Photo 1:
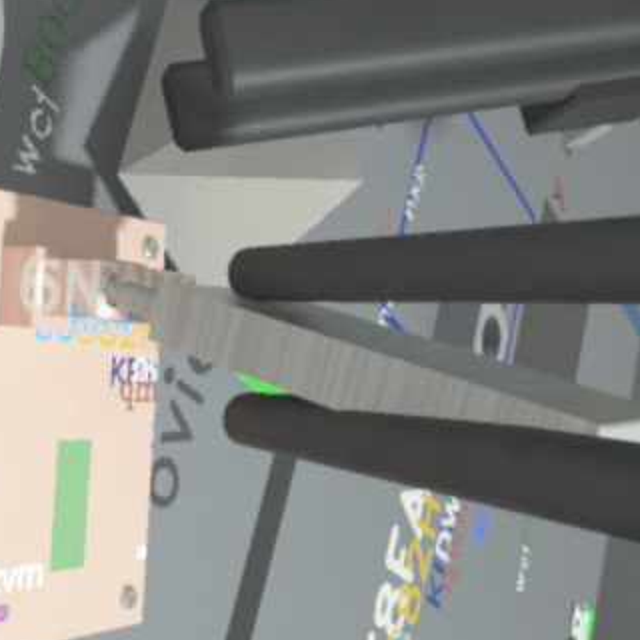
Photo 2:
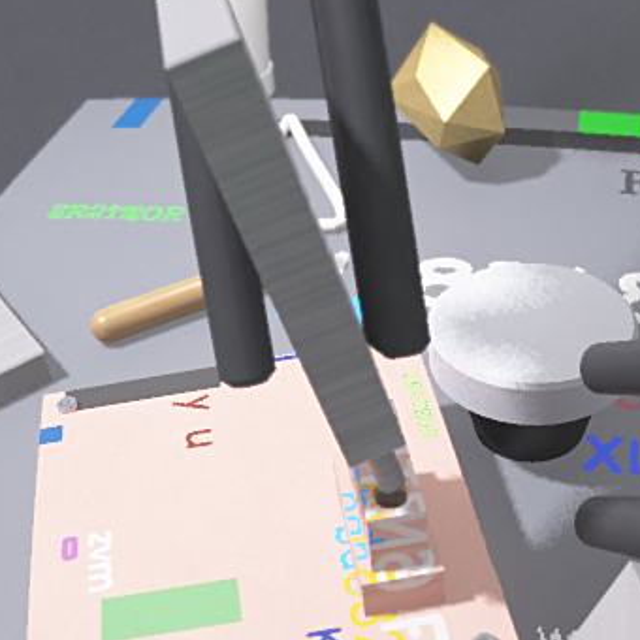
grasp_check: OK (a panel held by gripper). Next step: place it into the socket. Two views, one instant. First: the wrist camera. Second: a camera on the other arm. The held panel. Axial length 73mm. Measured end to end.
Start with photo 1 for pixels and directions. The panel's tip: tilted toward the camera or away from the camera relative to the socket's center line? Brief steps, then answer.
If it were straight, the panel would be seen about 54° from end-on
It's seen about 52° from end-on
Its rear end leans 54 - 52 = 2° toward the camera, so its tip points away from the camera
Answer: away

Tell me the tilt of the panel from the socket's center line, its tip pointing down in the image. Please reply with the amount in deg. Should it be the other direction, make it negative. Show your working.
Tip at (157, 295)
50 mm back along its center line: (446, 392)
If it were straight, that would be at (467, 301)
The difference has a component of 91.0 px down in the image
At about 7.64 px/mm, that's 91.0 / 7.64 = 11.9 mm
Its rear end leans asin(11.9 / 50) = 14° that way, so its tip points up in the image
Answer: -14

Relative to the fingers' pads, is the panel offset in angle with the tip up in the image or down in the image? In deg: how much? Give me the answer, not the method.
up, 14 degrees

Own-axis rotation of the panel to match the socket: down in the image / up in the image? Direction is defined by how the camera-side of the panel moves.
up

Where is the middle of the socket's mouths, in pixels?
(149, 295)

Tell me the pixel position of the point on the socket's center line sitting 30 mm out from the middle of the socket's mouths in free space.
(317, 298)

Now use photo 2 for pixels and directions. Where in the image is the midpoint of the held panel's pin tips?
(380, 448)

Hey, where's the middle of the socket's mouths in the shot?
(380, 456)

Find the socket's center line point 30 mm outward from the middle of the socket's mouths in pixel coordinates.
(367, 297)

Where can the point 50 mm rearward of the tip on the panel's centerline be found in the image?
(262, 176)

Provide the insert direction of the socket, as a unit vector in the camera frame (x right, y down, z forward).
[0.06, 0.75, 0.66]

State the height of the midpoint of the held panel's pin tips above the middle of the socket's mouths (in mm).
1.6 mm

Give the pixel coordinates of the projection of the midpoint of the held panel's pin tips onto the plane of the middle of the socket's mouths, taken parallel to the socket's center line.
(380, 456)

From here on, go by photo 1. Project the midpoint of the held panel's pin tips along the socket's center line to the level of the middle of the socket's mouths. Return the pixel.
(149, 295)
